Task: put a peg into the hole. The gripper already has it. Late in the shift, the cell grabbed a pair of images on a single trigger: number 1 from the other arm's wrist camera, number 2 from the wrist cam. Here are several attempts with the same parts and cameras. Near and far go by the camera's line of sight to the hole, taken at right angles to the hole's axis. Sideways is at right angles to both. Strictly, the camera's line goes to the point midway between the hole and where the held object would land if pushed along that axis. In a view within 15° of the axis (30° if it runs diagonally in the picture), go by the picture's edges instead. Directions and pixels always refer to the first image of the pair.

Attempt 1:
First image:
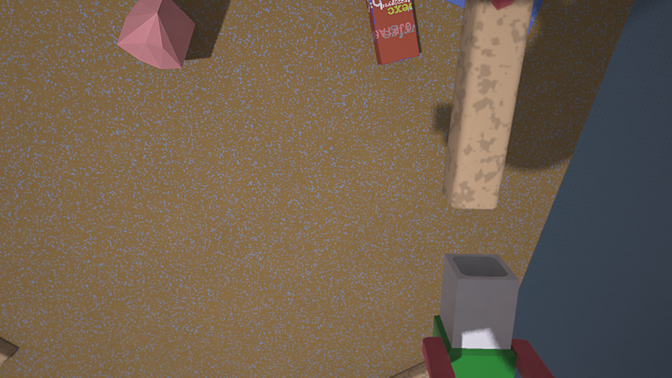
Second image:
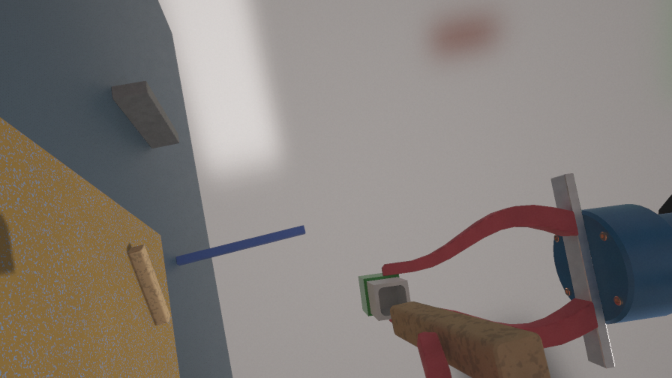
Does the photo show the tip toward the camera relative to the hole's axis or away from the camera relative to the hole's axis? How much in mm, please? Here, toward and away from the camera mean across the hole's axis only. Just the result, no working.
1.9 mm toward
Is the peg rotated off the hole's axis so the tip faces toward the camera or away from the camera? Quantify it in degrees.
5.1° away
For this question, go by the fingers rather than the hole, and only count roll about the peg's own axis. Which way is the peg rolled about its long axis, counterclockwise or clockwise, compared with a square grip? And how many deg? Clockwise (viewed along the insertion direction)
12.4° counterclockwise
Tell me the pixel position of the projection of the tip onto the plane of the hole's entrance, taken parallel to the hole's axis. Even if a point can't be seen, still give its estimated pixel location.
(462, 265)
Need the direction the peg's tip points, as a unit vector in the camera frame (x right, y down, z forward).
[-0.02, 0.93, 0.36]

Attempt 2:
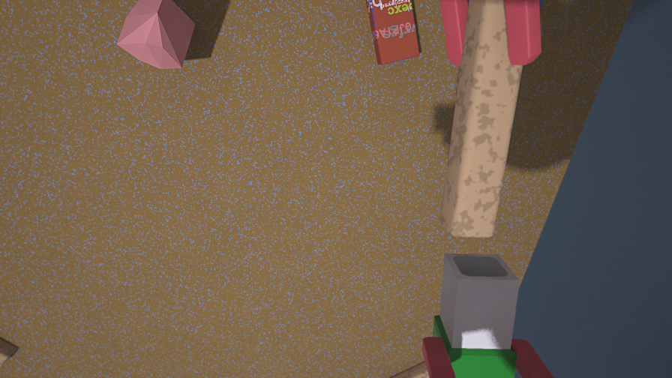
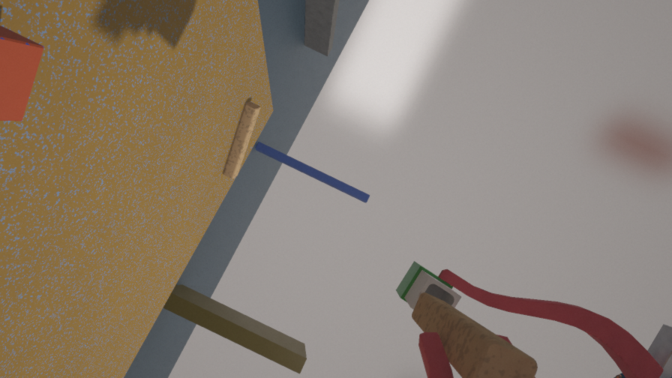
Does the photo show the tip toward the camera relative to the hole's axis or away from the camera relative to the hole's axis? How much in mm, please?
2.0 mm away
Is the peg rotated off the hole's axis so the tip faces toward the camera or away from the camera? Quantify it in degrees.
1.2° toward
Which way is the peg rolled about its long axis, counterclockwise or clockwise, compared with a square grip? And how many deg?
23.2° clockwise
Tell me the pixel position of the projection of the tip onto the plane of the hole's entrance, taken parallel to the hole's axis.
(462, 260)
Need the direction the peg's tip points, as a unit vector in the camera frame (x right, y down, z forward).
[-0.06, 0.96, 0.26]

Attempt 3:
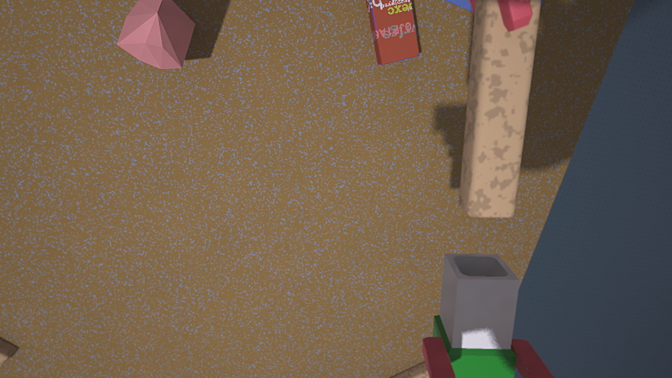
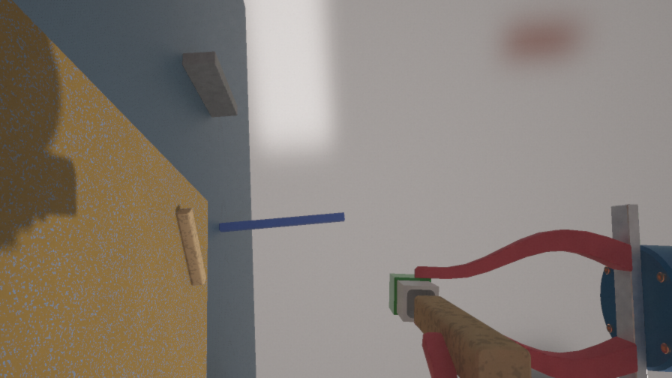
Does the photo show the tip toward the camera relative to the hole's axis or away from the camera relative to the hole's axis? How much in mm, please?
0.0 mm
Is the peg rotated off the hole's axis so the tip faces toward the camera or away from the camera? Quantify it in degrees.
0.0°
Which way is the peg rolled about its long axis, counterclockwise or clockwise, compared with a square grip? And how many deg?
0.0°
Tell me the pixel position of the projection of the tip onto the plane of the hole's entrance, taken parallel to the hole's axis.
(479, 265)
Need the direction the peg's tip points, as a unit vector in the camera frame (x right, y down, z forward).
[0.00, 0.96, 0.26]

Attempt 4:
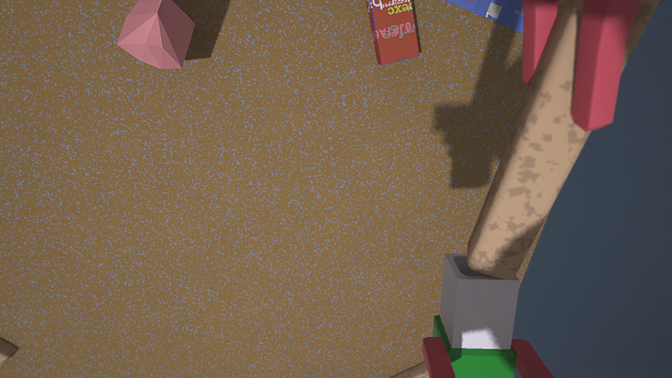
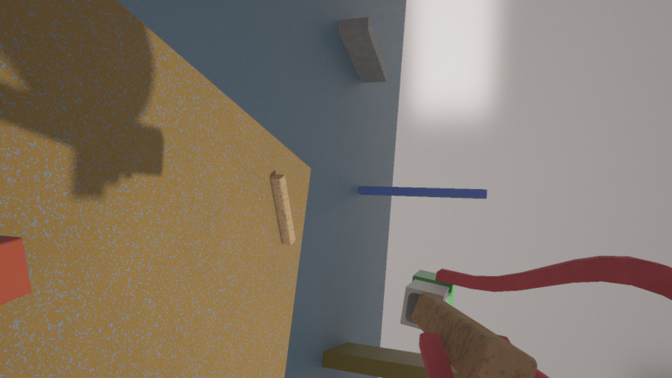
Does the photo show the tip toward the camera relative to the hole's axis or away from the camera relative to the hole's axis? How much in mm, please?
3.1 mm toward
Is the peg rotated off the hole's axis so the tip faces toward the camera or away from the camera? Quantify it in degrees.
16.4° away
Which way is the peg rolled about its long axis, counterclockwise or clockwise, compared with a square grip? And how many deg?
21.6° clockwise
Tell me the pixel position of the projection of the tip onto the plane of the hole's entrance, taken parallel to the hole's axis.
(488, 271)
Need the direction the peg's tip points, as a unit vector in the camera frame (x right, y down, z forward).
[-0.10, 0.81, 0.57]

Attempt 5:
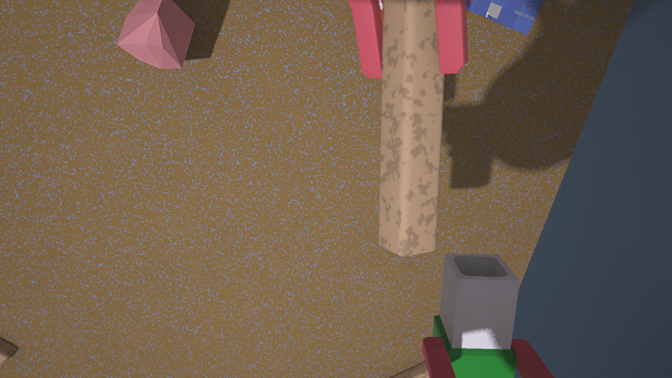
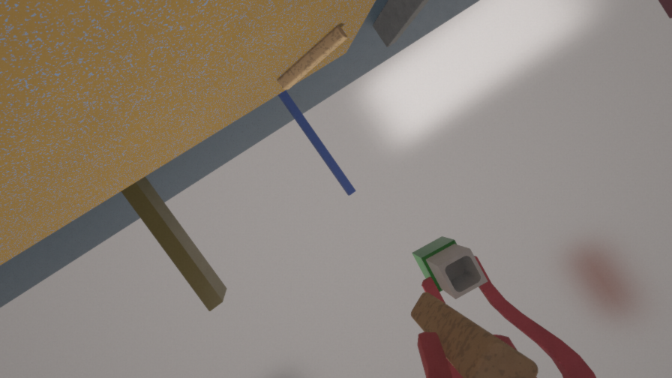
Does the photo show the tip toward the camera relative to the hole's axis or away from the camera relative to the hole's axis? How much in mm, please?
10.1 mm toward
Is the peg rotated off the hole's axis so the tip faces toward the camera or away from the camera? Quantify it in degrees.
5.1° toward
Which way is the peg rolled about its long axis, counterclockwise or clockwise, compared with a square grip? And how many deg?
30.5° clockwise
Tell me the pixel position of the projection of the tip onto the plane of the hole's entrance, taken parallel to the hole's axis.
(405, 271)
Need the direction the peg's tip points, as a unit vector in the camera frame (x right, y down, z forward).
[0.00, 0.98, 0.17]

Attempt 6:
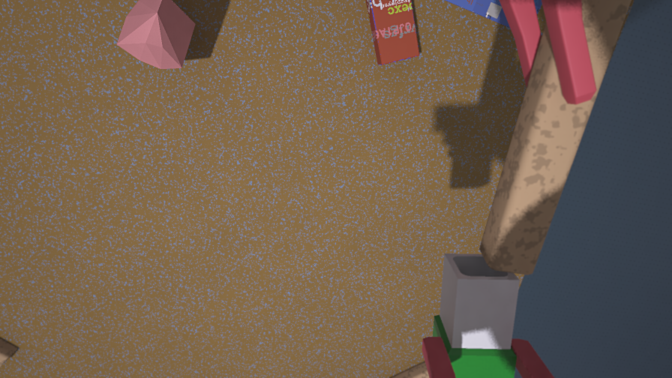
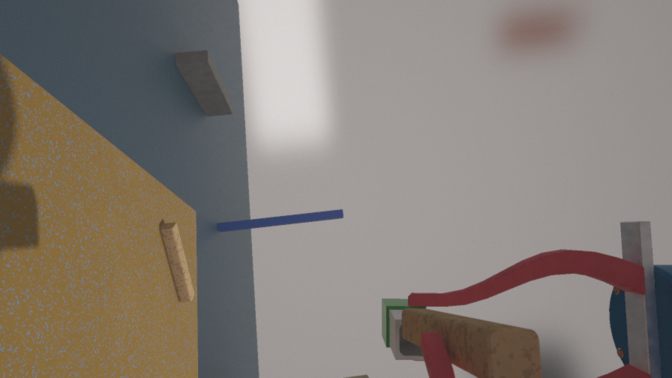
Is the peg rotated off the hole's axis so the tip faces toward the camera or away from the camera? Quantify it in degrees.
3.1° away
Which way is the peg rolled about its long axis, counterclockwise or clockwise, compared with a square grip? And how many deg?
0.4° counterclockwise
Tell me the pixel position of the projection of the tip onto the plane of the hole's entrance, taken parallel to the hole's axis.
(503, 266)
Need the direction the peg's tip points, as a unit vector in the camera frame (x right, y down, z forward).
[-0.13, 0.92, 0.37]
